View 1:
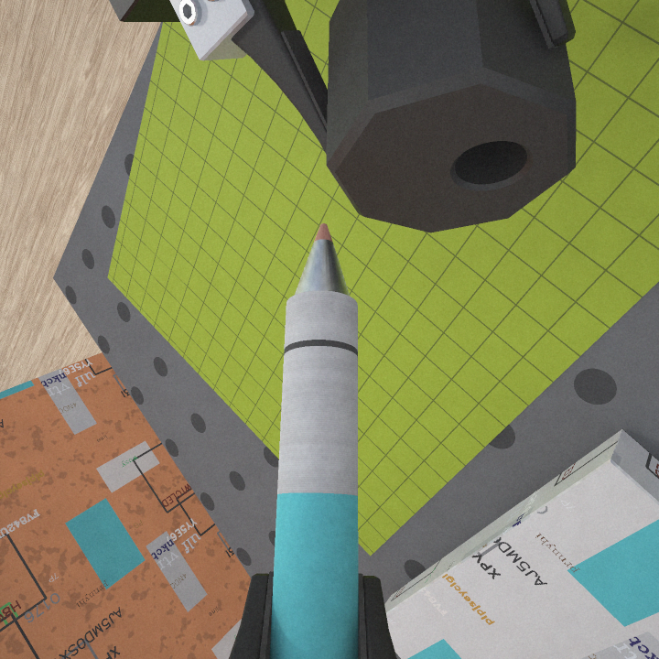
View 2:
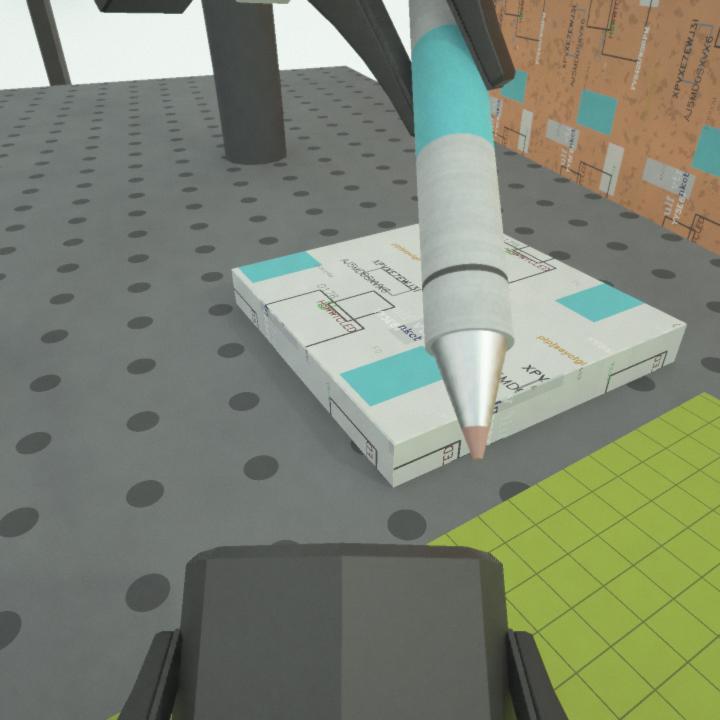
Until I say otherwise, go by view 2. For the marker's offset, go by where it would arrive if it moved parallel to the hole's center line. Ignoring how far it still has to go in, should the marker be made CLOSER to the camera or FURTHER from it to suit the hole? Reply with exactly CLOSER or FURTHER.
FURTHER
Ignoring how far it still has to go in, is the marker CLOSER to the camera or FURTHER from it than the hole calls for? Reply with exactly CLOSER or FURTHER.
CLOSER
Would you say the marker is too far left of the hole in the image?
No
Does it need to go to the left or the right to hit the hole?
left
